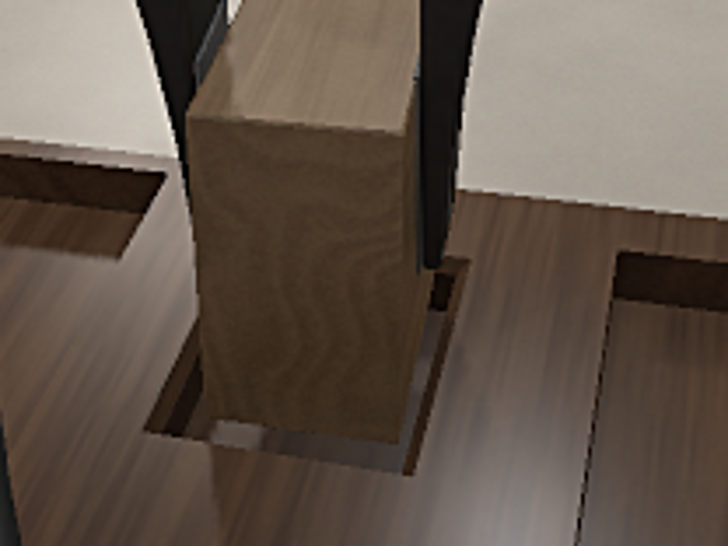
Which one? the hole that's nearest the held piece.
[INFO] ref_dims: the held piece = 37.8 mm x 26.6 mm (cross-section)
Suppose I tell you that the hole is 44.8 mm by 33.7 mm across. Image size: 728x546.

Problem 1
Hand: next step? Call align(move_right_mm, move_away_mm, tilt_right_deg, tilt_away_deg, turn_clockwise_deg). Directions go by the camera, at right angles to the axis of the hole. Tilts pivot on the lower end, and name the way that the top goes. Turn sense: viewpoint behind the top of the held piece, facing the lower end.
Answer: align(-1.3, 1.6, -1, 0, 3)
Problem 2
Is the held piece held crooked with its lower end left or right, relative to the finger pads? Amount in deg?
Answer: left, 1°
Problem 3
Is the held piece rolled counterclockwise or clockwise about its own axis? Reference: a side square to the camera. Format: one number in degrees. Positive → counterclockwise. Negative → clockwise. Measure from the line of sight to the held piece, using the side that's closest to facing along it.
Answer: -11
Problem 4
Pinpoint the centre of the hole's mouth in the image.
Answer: (316, 340)
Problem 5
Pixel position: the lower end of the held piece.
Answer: (325, 345)
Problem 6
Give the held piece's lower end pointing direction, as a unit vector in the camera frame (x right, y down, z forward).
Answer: [0.06, 0.85, 0.52]
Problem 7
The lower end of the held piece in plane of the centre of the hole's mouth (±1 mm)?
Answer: yes
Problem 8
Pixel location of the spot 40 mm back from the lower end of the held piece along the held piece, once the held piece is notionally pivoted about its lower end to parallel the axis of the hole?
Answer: (318, 109)
